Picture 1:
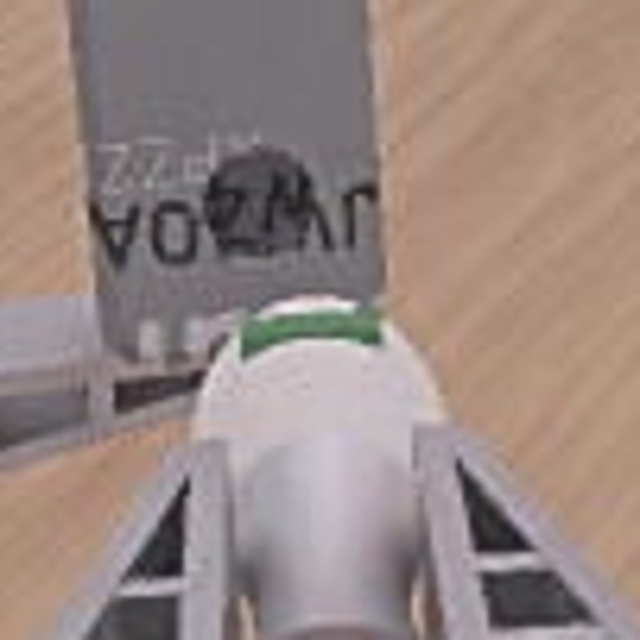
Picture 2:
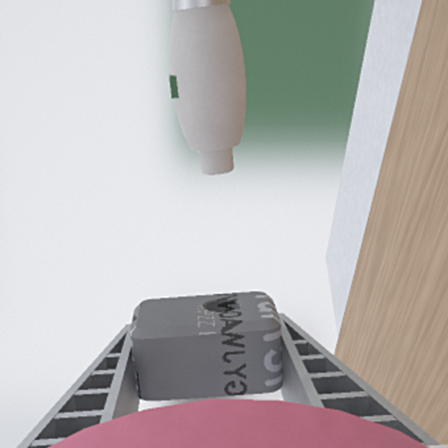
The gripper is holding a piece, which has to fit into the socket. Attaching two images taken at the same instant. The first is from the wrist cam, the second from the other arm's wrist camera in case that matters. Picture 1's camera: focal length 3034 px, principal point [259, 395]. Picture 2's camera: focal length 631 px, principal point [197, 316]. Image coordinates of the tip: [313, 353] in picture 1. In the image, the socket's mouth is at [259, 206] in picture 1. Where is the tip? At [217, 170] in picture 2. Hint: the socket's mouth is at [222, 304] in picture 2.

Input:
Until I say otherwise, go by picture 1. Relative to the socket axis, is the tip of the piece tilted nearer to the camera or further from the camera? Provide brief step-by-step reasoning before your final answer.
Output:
If it were straight, the piece would be seen about 20° from end-on
It's seen about 18° from end-on
Its tail end leans 20 - 18 = 2° nearer to the camera, so its tip points further from the camera
Answer: Further

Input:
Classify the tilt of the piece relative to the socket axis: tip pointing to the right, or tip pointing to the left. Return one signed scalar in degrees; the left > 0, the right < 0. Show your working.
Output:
Tip at [313, 353]
30 mm back along its center line: [326, 532]
If it were straight, that would be at [361, 552]
The difference has a component of 29.5 px to the left
At about 19.82 px/mm, that's 29.5 / 19.82 = 1.5 mm
Its tail end leans asin(1.5 / 30) = 3° that way, so its tip points to the right
Answer: -3

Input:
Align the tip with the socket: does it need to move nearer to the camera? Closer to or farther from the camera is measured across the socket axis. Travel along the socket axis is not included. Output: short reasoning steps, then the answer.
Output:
Picture 1: tip at [313, 353], socket at [259, 206]
Picture 2: tip at [217, 170], socket at [222, 304]
Let g be the gap along the axis, d the offset away from picture 1's camera, and s the offset to the right in picture 1
s ≈ 1.2 mm
In picture 1 it looks 9.4 mm out along the axis: 0.3 g + 0.95 d - 0.01 s = 9.4
In picture 2 it looks 27.0 mm out along the axis: 0.93 g + 0.06 d + 0.36 s = 27.0
Solving: g = 28.5 mm, d = 0.9 mm
Answer: Yes
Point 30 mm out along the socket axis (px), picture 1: [292, 352]
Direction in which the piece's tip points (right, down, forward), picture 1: [-0.01, -0.32, 0.95]
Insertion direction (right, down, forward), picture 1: [-0.07, -0.35, 0.93]
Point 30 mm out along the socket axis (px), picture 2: [213, 164]
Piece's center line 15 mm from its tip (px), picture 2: [209, 93]
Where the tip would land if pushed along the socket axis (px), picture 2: [225, 302]
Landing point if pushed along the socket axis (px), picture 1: [279, 214]
